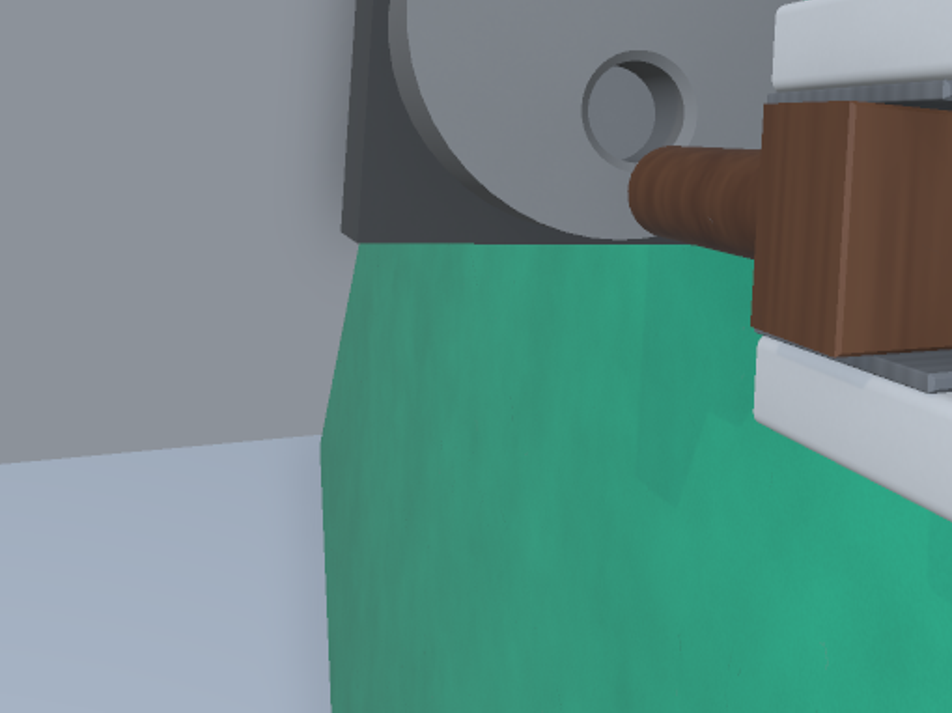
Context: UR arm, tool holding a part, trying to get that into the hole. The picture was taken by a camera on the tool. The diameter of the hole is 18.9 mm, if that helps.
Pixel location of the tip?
[671, 191]
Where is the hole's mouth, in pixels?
[641, 111]
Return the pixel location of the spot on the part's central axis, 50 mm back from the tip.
[824, 213]
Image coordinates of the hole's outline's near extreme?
[591, 108]
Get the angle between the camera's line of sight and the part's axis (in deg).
24°
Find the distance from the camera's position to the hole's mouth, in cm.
17.7 cm
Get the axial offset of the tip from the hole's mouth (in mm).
7 mm
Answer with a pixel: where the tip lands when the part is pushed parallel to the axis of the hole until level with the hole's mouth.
[656, 189]
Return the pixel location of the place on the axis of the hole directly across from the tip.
[656, 110]
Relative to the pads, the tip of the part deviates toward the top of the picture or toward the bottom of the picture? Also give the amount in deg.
up, 1°
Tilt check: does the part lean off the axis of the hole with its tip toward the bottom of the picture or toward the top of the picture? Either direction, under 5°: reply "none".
none
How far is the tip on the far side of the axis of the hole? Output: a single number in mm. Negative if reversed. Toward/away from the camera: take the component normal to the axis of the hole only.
3
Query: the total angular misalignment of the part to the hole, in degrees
1°
